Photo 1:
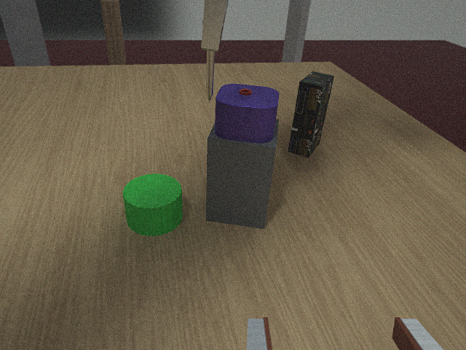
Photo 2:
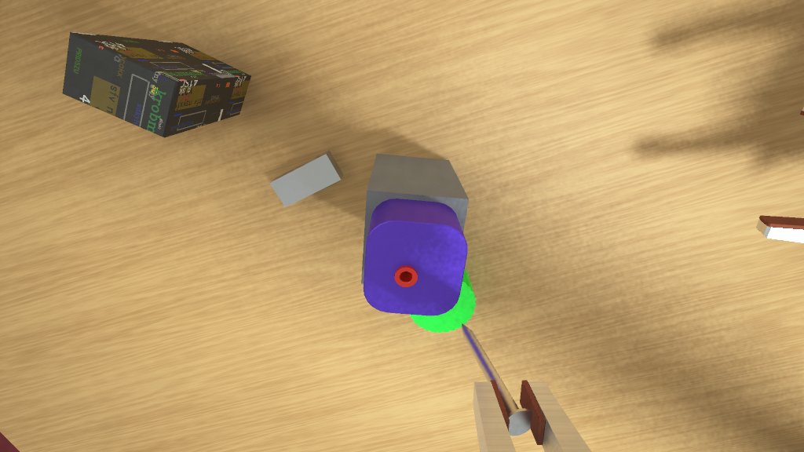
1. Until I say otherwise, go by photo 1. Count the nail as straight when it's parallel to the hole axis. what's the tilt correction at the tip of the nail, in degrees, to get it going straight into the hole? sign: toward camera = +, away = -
+11.3°
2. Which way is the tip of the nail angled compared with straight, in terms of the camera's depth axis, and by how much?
Away from the camera, 11.3°
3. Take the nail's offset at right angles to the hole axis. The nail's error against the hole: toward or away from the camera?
Toward
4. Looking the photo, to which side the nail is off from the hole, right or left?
Left
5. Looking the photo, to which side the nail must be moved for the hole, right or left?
Right
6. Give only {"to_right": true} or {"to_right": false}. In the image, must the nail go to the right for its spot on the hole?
{"to_right": true}
